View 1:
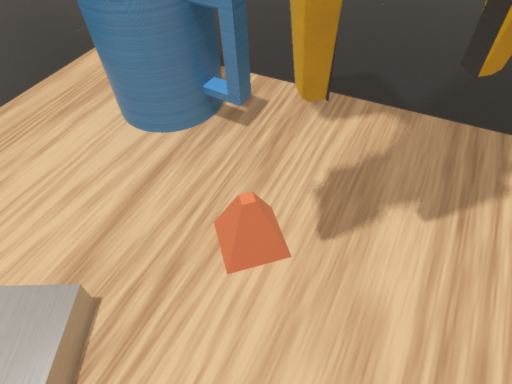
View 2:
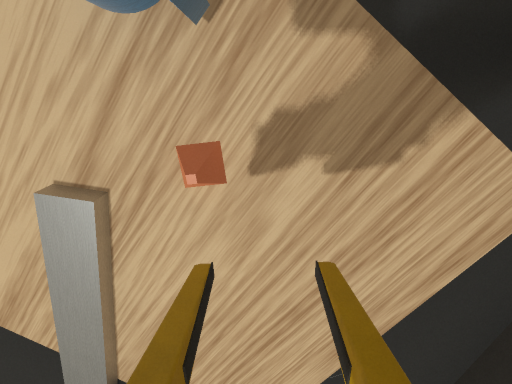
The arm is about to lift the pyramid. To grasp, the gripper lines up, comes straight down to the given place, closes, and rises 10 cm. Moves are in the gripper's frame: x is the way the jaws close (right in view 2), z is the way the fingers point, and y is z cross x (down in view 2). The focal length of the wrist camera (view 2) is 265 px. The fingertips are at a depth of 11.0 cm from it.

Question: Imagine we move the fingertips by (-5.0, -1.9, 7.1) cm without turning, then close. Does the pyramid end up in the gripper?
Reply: Yes.

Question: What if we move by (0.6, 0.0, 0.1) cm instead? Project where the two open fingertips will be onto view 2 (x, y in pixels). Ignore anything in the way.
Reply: (229, 266) and (329, 265)
